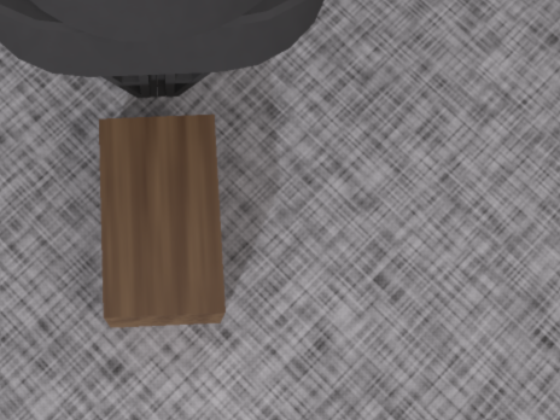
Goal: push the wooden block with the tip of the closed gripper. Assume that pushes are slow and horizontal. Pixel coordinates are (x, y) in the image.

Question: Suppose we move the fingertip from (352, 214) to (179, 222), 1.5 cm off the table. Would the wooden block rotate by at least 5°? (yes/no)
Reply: no
